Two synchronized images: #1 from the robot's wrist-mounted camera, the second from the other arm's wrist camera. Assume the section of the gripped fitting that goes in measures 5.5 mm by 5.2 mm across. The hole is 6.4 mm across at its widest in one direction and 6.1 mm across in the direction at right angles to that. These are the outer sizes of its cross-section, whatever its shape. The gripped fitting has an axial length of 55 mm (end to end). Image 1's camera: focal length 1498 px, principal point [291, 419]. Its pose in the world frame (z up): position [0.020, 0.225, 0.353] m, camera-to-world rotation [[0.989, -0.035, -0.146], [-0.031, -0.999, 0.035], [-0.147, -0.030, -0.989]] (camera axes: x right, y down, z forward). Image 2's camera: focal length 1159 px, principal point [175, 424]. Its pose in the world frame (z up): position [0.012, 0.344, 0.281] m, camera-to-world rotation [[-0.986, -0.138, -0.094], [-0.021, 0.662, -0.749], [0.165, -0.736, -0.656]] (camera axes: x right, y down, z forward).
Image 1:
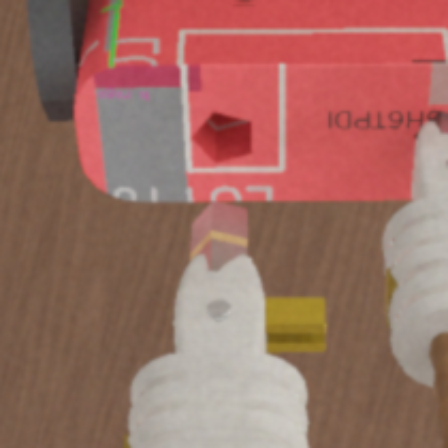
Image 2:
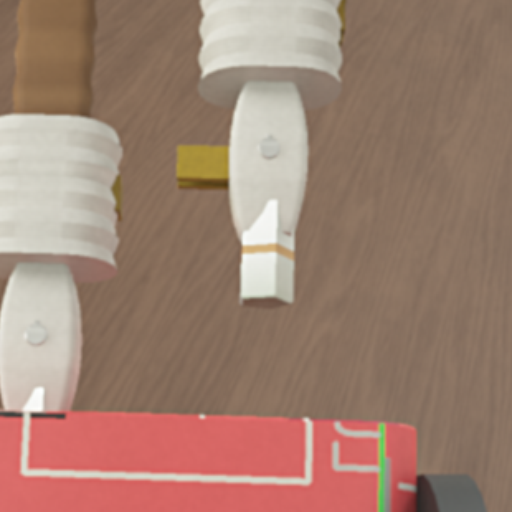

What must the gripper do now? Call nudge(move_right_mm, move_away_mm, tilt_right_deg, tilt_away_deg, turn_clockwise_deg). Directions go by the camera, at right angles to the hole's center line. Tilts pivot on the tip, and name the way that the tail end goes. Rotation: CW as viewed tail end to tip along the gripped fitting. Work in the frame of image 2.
nudge(0.0, 0.0, 0, 0, 0)
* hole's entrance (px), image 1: [224, 137]
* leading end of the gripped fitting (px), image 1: [222, 222]
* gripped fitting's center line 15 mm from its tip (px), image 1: [220, 334]
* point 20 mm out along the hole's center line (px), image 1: [221, 272]
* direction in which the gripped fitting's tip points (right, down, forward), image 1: [-0.02, -0.74, 0.67]
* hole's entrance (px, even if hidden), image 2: [260, 430]
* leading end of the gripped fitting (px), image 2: [264, 302]
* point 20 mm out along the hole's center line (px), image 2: [265, 234]
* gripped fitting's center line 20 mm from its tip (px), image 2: [268, 112]
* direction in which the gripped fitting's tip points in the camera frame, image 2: [-0.04, 0.99, -0.14]
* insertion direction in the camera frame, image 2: [-0.04, 0.99, -0.14]
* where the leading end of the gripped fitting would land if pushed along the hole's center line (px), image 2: [260, 430]
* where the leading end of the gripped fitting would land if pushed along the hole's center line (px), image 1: [224, 137]
